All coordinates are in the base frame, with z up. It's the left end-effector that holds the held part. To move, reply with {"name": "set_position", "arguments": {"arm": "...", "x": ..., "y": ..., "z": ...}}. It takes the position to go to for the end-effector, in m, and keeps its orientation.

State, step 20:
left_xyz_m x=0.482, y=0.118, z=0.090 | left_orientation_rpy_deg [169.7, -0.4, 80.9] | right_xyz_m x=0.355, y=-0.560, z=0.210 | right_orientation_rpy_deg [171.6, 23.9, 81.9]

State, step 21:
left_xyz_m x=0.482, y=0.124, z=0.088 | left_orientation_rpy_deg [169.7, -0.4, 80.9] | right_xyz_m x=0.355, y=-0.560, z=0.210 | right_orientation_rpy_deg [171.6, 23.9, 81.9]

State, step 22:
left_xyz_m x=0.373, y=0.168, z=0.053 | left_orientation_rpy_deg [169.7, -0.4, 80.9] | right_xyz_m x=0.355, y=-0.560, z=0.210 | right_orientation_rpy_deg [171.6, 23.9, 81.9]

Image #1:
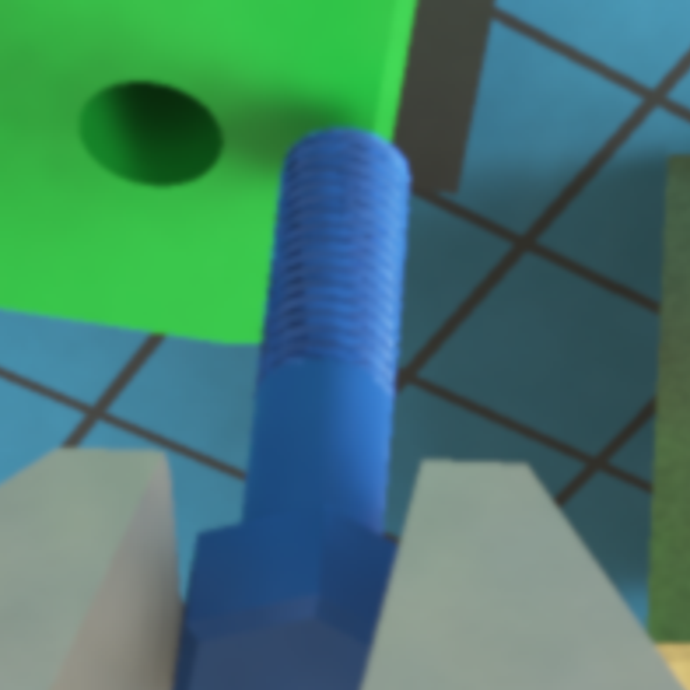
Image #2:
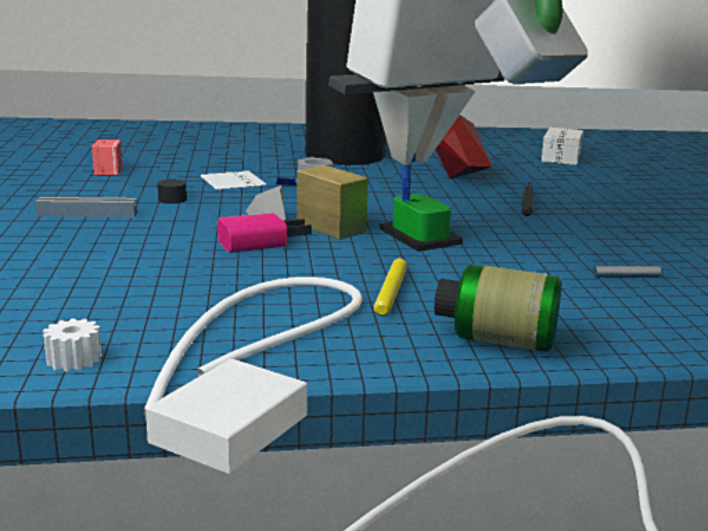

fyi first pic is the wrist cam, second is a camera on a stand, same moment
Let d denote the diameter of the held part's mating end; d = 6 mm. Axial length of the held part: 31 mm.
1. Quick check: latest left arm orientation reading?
[169.7, -0.4, 80.9]
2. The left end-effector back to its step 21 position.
{"name": "set_position", "arguments": {"arm": "left", "x": 0.482, "y": 0.124, "z": 0.088}}
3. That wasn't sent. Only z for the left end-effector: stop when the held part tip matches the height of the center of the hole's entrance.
{"name": "set_position", "arguments": {"arm": "left", "x": 0.373, "y": 0.168, "z": 0.051}}
